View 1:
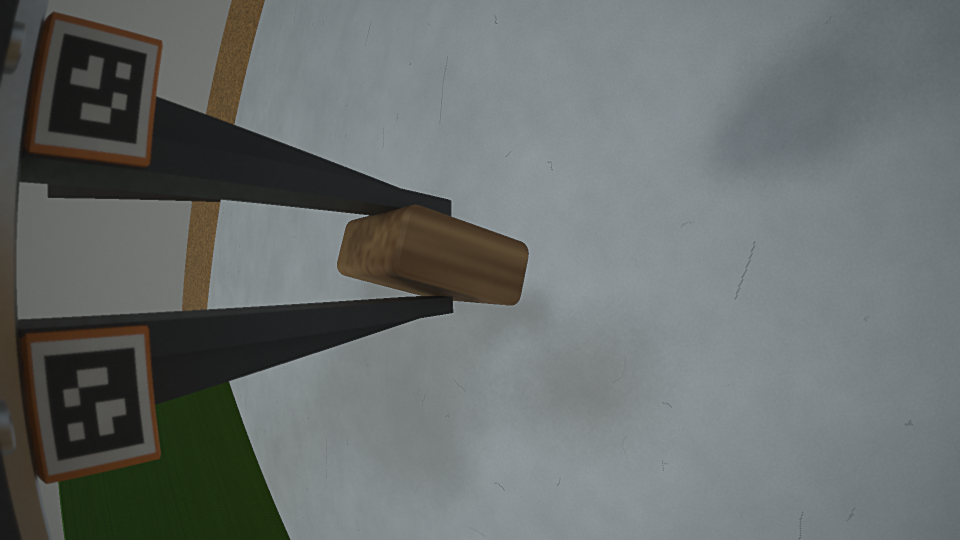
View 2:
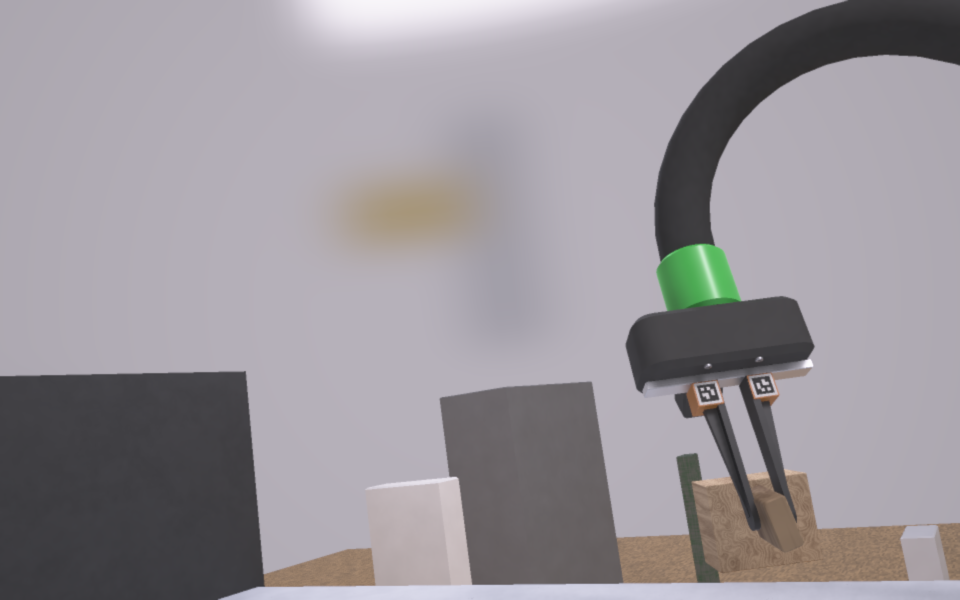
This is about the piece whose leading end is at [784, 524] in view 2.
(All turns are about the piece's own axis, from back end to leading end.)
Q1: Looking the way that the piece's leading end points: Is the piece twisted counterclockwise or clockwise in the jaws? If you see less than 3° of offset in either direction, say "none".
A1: clockwise

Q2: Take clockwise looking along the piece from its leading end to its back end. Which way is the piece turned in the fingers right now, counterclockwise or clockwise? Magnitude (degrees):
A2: counterclockwise, 14.8°

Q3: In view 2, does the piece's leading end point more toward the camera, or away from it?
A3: toward

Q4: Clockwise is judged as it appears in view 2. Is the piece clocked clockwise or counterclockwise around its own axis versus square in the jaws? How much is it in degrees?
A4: counterclockwise, 14.8°

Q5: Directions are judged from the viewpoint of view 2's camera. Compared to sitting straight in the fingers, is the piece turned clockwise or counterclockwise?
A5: counterclockwise
